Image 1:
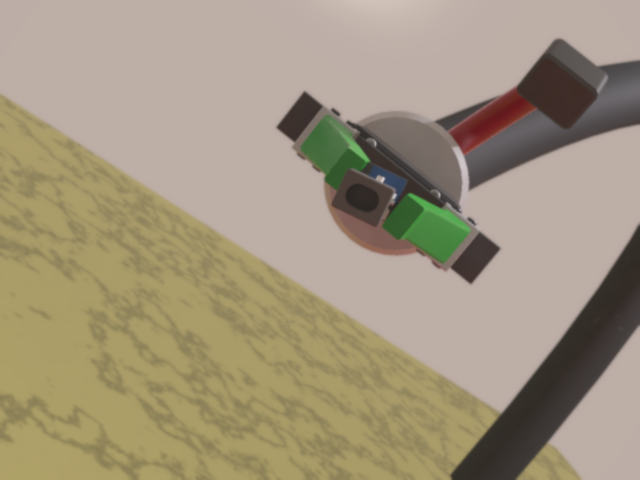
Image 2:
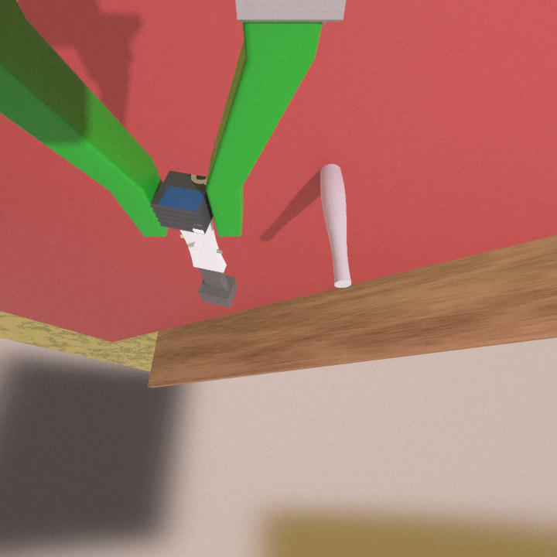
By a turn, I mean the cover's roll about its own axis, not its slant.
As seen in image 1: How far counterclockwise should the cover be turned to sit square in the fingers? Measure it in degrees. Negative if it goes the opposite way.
-13
